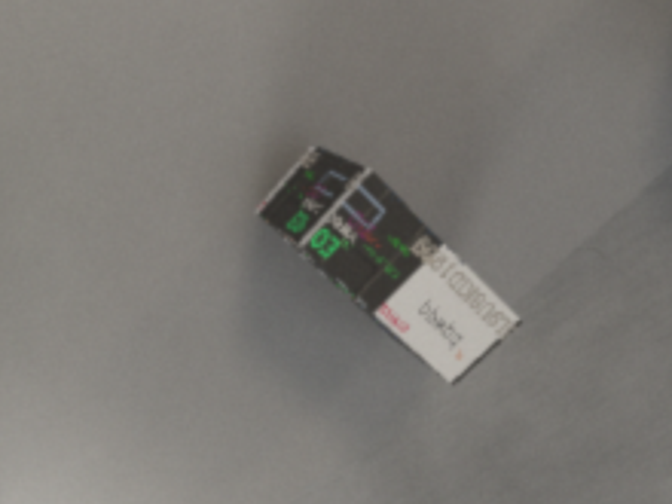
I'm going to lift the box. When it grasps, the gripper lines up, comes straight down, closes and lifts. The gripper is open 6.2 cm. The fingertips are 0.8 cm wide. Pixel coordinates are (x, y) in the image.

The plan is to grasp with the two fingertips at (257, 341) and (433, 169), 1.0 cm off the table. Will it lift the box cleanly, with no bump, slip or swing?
Yes.
